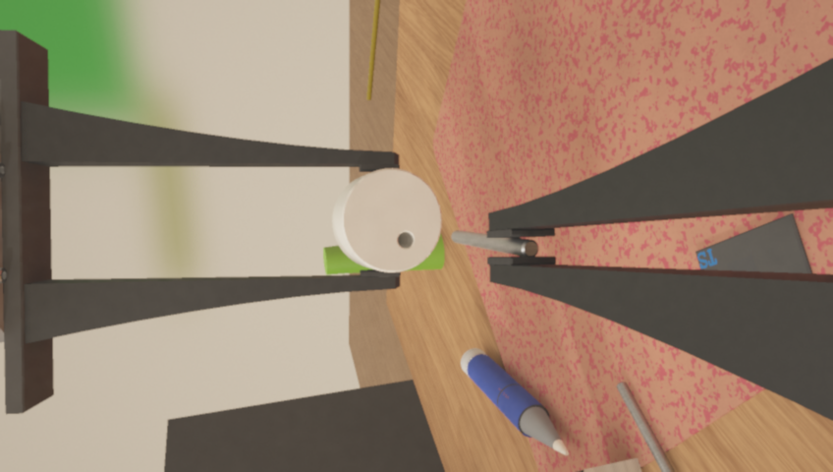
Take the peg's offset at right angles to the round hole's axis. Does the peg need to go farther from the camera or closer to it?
Closer to the camera, by 14.7 mm.

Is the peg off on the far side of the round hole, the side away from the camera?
Yes

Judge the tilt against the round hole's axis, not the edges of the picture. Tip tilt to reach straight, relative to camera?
6° toward the camera.

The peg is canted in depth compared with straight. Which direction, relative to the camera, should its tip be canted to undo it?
Toward the camera

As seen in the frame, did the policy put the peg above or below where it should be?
Above

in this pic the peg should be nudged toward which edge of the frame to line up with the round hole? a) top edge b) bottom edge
b

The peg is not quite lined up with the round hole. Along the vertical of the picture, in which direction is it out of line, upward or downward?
Upward

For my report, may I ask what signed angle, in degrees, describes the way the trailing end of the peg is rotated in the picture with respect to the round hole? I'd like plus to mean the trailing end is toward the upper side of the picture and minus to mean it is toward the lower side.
-2°

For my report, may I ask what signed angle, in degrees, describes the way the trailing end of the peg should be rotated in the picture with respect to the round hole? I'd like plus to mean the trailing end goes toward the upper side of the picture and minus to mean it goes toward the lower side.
+2°

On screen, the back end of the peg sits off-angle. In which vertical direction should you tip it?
Up
